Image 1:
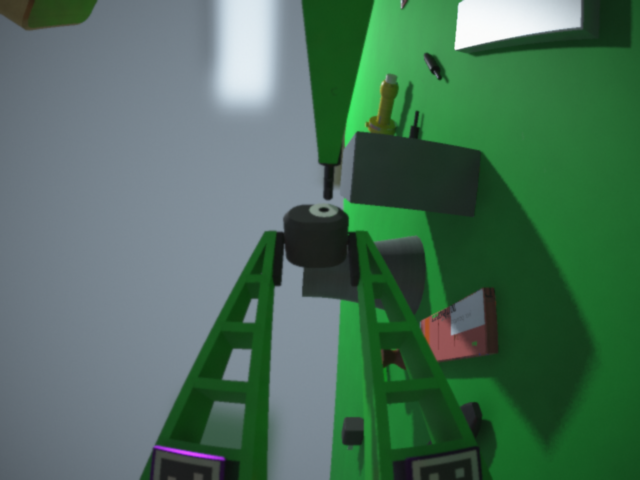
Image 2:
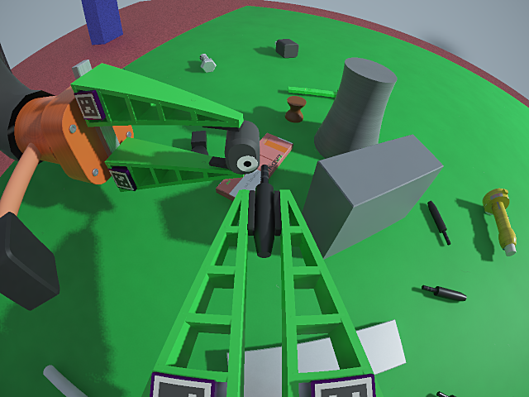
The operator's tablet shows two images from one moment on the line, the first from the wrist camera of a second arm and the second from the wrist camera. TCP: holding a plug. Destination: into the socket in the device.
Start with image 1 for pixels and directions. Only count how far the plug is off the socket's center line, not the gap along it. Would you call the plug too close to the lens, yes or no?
No
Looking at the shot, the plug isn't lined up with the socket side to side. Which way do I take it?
Left
